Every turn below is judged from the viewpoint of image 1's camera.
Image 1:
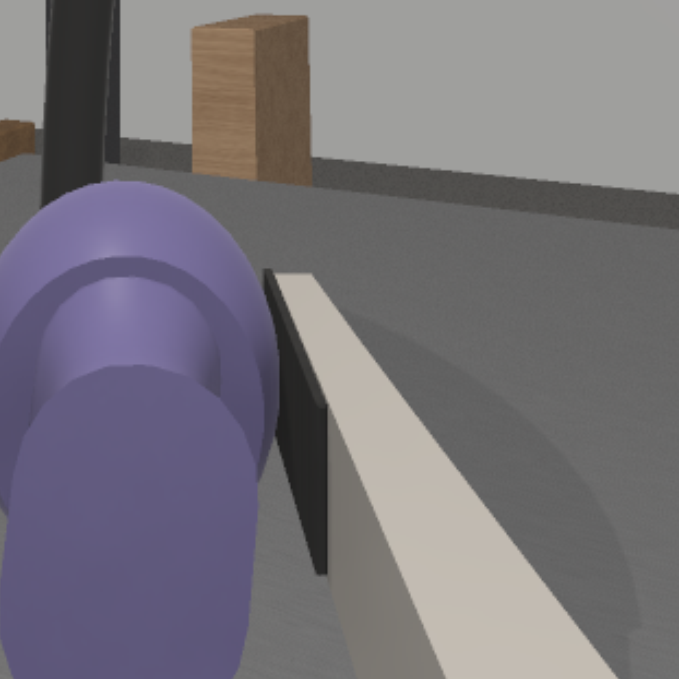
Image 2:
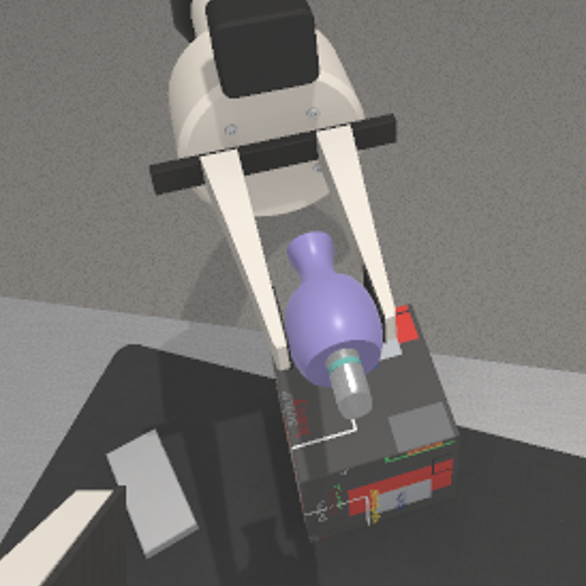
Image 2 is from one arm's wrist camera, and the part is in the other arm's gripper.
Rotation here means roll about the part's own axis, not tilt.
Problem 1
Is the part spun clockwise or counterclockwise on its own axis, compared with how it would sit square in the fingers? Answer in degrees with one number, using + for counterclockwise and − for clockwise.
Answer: -6.7
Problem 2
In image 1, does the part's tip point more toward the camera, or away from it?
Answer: away
